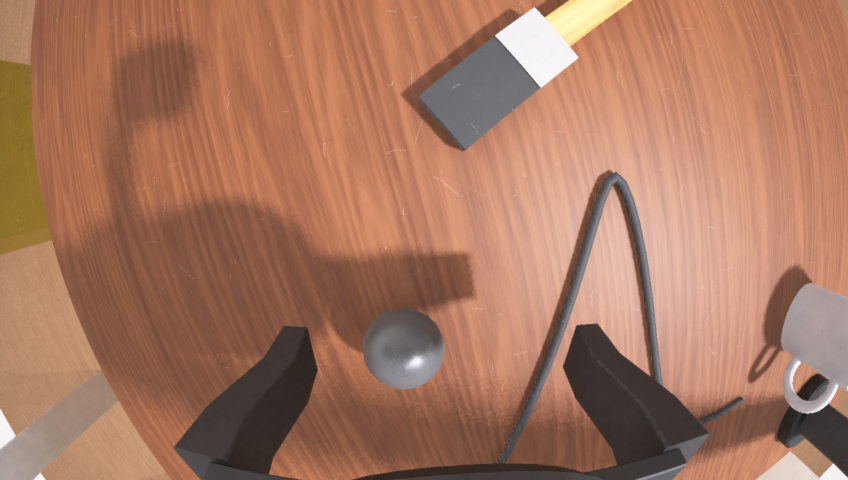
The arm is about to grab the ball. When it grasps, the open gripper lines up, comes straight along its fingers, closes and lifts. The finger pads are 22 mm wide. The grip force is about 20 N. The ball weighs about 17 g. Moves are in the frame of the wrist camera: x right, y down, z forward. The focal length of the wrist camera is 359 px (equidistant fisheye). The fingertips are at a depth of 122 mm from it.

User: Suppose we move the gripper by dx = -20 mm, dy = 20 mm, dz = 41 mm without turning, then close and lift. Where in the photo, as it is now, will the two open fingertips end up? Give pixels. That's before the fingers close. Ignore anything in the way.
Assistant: (301, 361) and (495, 364)

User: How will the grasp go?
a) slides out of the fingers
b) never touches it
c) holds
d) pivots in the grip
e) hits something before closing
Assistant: c

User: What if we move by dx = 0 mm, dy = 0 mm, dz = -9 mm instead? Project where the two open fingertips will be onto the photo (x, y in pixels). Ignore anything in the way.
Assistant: (304, 358) and (579, 355)

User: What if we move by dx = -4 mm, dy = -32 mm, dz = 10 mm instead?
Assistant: (307, 260) and (554, 261)

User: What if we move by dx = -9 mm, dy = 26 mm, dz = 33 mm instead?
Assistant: (319, 380) and (520, 381)

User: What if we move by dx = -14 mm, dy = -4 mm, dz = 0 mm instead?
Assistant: (276, 337) and (533, 339)

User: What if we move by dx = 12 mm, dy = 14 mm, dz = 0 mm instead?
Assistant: (346, 387) and (592, 378)

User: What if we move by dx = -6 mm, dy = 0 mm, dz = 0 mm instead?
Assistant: (298, 349) and (555, 348)

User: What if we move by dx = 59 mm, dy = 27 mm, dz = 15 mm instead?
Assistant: (469, 402) and (660, 380)
